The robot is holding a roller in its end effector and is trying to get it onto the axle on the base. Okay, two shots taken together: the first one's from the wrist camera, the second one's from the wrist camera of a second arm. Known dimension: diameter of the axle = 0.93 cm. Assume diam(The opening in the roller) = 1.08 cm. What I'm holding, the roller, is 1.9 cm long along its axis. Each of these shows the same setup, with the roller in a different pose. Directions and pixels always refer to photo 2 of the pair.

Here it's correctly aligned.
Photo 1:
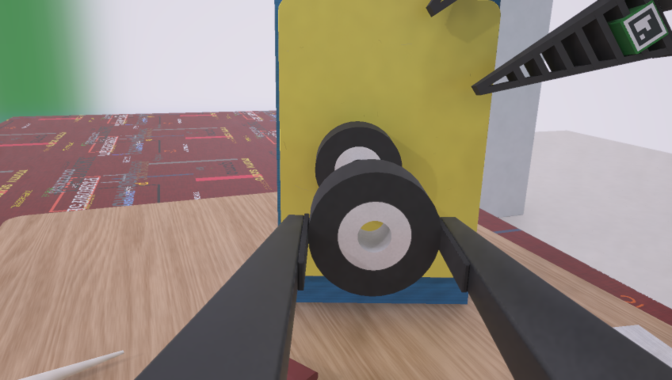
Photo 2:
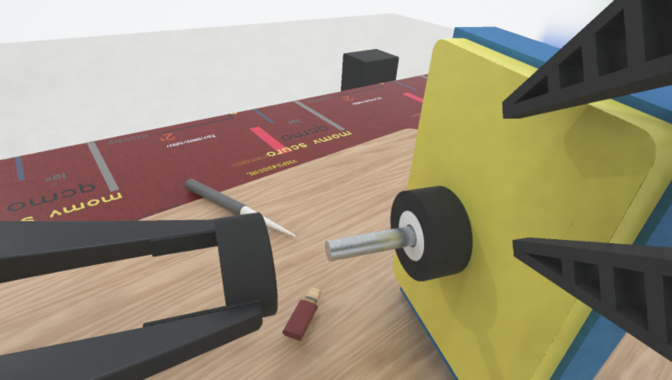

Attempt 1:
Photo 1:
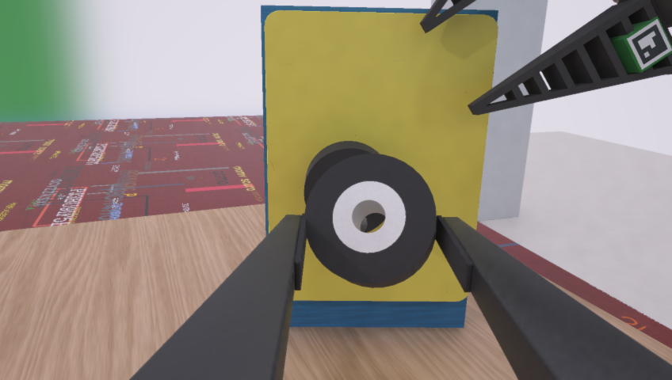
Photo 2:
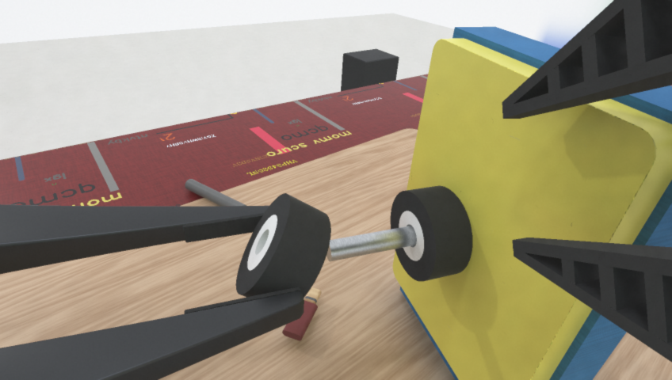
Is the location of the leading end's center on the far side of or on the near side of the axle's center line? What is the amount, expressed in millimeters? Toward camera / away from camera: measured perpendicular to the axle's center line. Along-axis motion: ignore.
near side, 7.0 mm

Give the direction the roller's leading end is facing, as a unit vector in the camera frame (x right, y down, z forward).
[0.82, 0.44, 0.36]

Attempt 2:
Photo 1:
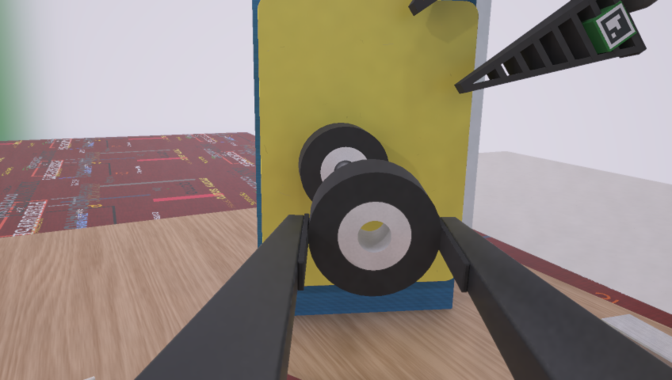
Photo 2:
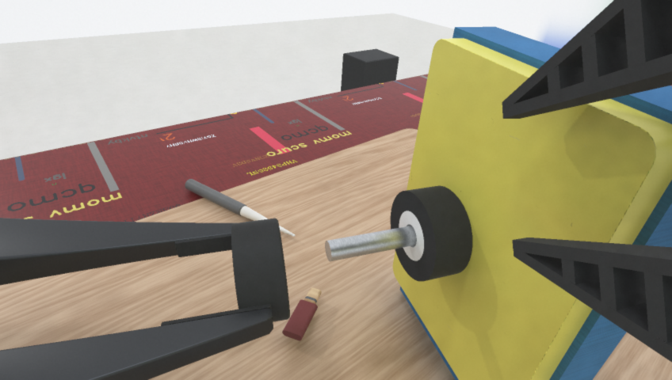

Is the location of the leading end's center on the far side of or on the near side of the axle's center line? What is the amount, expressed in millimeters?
far side, 2.8 mm

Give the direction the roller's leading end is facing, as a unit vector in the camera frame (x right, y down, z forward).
[0.98, -0.12, 0.18]
